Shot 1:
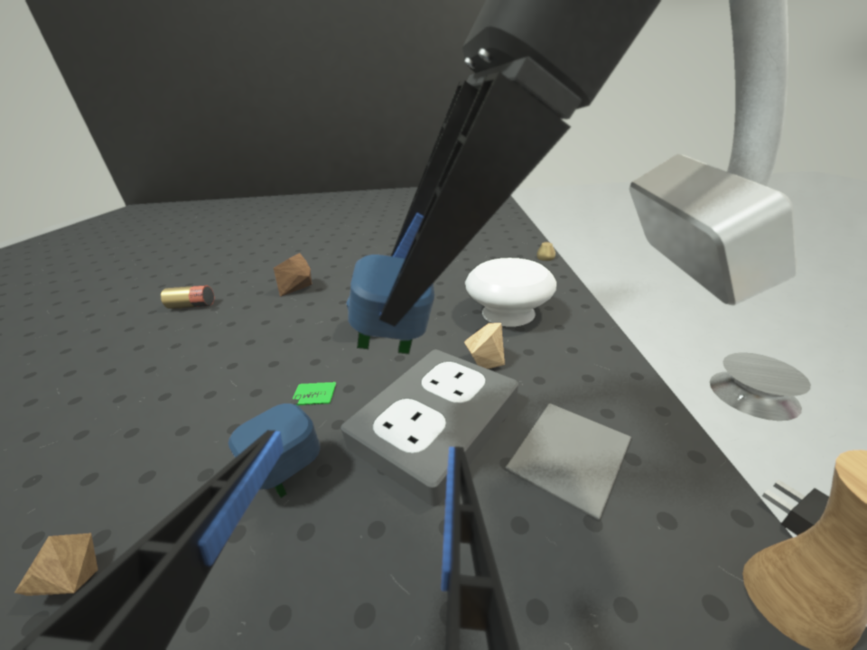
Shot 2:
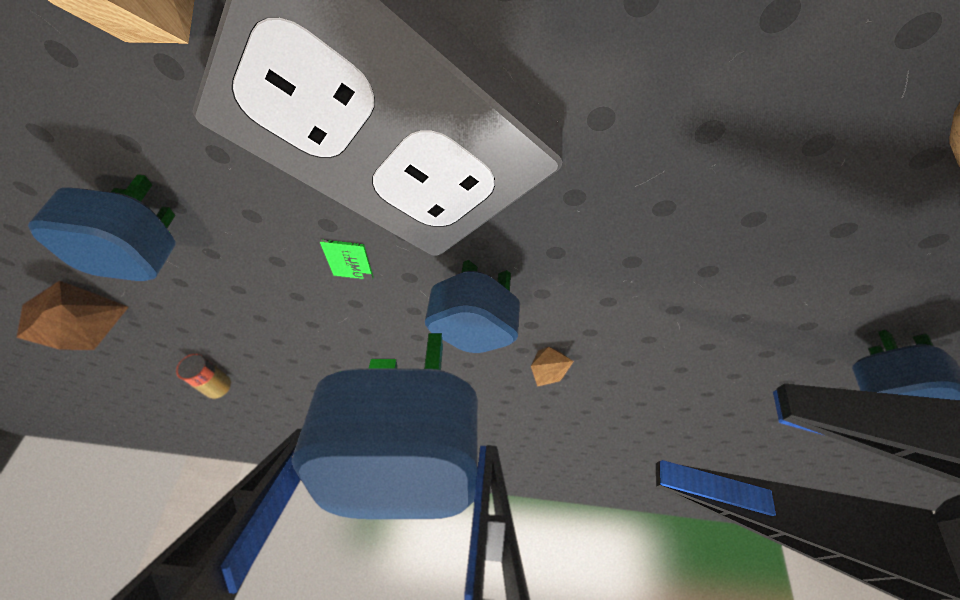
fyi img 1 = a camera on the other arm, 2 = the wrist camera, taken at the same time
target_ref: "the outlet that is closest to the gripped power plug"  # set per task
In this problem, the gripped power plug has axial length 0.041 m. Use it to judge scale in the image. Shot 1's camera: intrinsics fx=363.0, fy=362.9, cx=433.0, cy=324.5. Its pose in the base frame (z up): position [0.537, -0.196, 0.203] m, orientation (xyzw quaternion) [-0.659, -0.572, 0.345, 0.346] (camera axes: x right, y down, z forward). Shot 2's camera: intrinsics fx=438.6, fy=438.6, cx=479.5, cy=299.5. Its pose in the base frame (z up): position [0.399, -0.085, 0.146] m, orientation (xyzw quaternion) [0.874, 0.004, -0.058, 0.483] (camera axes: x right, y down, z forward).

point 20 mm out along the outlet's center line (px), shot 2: (423, 223)
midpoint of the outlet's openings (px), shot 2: (432, 184)
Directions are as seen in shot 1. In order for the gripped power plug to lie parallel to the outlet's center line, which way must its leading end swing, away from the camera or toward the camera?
toward
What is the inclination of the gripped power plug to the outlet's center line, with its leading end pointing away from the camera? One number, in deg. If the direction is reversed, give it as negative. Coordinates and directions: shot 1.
7.7
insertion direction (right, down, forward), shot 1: [0.06, 0.85, 0.52]
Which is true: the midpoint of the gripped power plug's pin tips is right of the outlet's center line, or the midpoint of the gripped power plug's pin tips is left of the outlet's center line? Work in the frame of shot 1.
left
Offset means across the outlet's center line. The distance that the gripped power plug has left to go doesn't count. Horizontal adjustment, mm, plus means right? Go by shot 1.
7.8 mm
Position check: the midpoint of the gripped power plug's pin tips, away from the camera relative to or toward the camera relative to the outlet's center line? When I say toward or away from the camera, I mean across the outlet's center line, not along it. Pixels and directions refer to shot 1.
toward
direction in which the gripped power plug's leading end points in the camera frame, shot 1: [-0.21, 0.79, 0.58]
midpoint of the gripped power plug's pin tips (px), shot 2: (408, 361)
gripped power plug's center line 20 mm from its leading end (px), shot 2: (399, 417)
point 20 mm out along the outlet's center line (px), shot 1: (406, 401)
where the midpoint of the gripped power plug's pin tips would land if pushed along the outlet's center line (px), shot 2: (442, 199)
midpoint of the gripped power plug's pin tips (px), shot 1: (384, 338)
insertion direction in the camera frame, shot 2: [0.10, -0.84, 0.53]
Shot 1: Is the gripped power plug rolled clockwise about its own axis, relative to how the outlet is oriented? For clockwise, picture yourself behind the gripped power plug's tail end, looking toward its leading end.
no
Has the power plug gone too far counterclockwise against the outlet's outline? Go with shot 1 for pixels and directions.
Yes
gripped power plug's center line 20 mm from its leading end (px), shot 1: (389, 309)
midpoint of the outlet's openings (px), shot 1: (409, 423)
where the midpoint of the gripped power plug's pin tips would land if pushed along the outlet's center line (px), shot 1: (398, 427)
